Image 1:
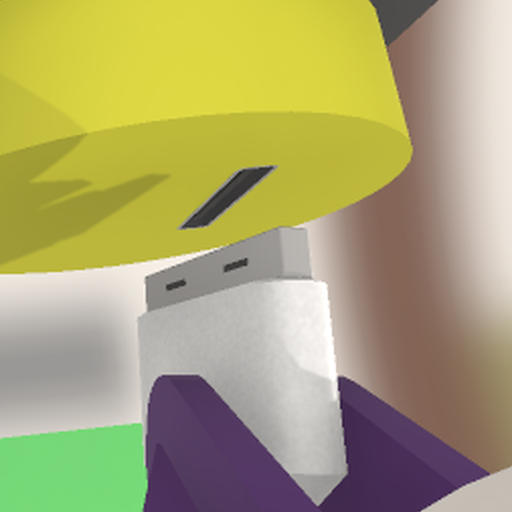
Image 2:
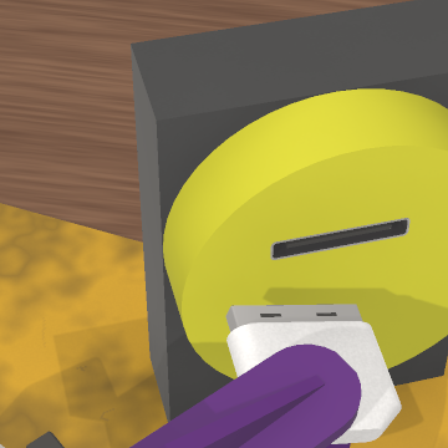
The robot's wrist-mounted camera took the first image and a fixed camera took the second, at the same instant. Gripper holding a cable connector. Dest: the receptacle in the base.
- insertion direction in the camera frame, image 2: [-0.25, -0.70, 0.67]
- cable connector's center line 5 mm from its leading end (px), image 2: [297, 326]
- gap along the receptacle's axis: 12.6 mm
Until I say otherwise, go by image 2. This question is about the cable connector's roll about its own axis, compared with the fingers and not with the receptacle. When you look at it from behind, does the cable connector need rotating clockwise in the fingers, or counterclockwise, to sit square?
counterclockwise
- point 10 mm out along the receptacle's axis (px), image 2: [353, 267]
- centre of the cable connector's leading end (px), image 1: [215, 255]
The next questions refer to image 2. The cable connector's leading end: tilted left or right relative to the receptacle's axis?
right
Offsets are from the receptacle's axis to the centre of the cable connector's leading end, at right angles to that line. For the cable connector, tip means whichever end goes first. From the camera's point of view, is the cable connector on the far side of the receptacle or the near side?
The far side
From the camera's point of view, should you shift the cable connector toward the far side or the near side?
The near side
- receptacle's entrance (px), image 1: [221, 201]
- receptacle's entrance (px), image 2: [340, 238]
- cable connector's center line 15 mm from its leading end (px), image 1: [223, 355]
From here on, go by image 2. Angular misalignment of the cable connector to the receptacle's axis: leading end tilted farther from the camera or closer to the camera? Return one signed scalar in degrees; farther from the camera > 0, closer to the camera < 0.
-6
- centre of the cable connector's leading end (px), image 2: [292, 309]
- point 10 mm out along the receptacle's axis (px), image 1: [232, 256]
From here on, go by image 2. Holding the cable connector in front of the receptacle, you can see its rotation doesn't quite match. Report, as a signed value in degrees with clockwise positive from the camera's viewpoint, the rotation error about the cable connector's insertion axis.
+17 degrees
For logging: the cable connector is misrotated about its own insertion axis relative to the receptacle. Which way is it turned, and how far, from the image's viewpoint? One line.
clockwise 17 degrees
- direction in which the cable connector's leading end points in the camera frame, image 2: [-0.25, -0.77, 0.58]
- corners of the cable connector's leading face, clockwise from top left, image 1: [143, 276], [279, 225], [309, 228], [167, 278]
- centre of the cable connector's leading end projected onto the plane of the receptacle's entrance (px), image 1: [200, 176]
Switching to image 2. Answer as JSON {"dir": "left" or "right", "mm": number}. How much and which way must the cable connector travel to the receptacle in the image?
{"dir": "right", "mm": 18.0}
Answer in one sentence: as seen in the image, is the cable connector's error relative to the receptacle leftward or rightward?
Its error is leftward.
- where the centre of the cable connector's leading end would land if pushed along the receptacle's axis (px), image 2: [277, 273]
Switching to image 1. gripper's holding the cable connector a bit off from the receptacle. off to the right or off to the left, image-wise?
to the left
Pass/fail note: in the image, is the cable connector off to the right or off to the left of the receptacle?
Off to the left
